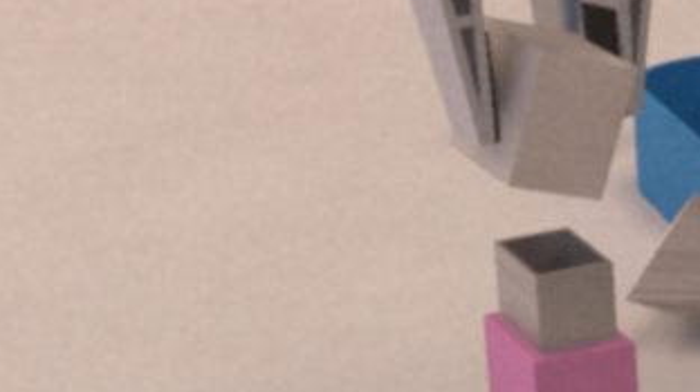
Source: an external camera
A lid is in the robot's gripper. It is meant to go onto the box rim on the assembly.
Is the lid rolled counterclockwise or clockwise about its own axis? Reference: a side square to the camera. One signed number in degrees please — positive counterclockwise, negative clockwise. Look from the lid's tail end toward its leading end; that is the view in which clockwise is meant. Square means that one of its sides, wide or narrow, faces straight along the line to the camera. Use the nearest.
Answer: +27.9
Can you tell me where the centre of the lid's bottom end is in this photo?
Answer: (524, 173)
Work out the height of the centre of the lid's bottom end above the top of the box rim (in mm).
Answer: 15.4 mm
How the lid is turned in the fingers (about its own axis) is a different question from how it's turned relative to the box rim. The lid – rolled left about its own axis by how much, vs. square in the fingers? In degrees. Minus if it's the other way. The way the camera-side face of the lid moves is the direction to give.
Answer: +0.4
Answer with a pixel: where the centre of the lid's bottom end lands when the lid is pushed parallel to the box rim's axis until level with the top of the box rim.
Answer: (530, 249)
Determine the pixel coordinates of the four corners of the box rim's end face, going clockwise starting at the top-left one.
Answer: (493, 240), (568, 226), (613, 262), (535, 277)
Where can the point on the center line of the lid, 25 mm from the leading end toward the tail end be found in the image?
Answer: (557, 46)
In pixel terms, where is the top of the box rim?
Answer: (552, 251)
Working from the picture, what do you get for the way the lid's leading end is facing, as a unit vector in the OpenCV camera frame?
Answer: [-0.26, 0.94, 0.22]
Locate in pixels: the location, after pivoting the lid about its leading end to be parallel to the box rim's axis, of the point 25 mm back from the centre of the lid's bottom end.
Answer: (514, 45)
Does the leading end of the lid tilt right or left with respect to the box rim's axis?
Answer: Left
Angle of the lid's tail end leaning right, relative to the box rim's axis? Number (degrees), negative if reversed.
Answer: +18.5
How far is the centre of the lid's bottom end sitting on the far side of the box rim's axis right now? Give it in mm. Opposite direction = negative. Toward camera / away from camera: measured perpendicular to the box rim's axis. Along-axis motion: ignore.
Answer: +2.1
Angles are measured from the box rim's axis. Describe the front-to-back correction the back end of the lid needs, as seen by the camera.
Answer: Leaning toward the camera
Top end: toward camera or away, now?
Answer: away
